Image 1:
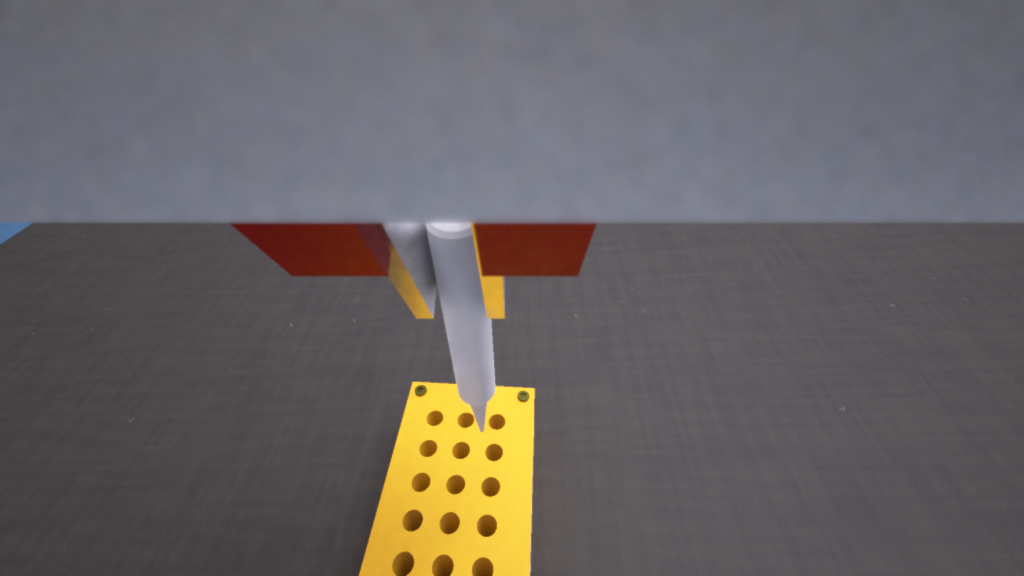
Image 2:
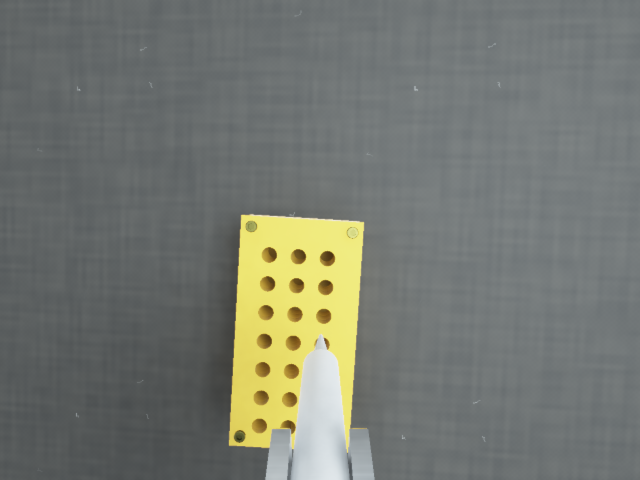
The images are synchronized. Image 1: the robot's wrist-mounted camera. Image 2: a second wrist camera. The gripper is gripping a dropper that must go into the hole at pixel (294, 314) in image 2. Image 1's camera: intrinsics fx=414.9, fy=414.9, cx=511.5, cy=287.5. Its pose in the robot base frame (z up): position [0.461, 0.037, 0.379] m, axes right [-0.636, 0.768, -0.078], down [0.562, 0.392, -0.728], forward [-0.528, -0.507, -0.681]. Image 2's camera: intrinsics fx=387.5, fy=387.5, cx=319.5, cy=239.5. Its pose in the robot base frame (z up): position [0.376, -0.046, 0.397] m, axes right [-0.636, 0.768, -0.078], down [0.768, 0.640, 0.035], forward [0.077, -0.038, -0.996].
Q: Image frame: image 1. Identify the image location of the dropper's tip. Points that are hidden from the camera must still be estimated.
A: [482, 430]
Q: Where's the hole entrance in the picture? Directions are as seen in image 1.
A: [455, 484]
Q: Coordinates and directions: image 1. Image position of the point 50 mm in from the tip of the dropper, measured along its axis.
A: [471, 348]
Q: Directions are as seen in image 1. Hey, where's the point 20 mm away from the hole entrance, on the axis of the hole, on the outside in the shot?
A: [451, 464]
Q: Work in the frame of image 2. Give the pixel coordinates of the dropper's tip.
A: [320, 335]
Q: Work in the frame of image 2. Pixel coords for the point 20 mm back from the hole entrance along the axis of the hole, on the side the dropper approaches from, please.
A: [292, 324]
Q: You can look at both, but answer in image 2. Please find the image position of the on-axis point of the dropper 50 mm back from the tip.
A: [320, 397]
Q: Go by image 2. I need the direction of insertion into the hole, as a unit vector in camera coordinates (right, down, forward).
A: [0.00, -0.04, 1.00]
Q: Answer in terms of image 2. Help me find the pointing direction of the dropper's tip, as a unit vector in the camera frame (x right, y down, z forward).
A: [0.00, -0.09, 1.00]
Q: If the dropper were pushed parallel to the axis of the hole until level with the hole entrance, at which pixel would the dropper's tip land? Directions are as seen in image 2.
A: [320, 311]
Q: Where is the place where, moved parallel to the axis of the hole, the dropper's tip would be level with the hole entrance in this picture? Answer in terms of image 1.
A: [487, 480]
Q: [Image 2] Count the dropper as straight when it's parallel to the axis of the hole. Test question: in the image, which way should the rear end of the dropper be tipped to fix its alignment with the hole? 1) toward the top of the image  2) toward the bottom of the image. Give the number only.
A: 1
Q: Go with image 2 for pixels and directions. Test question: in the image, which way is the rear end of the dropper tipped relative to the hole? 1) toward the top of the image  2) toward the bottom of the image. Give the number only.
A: 2
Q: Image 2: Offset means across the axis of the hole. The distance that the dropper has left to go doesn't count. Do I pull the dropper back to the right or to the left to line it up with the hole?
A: left
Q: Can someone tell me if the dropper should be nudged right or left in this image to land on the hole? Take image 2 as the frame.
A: It should be nudged left.
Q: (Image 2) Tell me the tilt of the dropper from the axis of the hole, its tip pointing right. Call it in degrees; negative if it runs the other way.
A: 0.2
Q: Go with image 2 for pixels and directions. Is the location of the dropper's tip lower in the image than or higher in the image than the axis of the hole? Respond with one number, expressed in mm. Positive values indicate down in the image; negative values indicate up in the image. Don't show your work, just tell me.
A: -1.5
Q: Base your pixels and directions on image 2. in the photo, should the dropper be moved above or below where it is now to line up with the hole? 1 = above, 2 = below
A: 2
